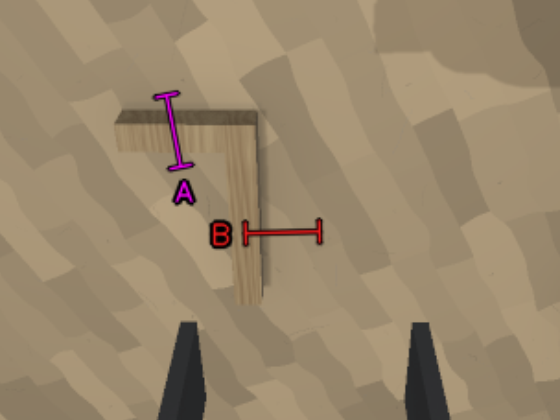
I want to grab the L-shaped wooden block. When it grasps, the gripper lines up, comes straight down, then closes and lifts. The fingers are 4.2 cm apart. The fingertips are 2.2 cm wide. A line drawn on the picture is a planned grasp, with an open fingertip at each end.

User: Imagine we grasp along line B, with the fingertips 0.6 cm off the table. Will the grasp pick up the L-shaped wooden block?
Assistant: No
